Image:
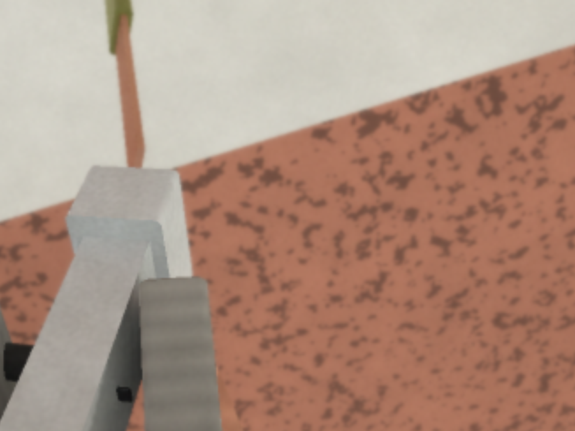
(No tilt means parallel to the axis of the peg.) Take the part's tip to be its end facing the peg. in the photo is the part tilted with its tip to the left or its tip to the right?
right
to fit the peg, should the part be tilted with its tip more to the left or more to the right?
left
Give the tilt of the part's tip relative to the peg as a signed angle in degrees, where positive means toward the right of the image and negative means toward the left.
+18.6°
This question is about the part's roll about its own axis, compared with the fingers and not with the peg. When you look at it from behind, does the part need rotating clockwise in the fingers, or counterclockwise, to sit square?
clockwise
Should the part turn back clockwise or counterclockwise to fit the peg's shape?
clockwise
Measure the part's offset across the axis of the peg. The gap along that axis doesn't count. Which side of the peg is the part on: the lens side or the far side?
the lens side
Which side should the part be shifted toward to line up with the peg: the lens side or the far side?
the far side
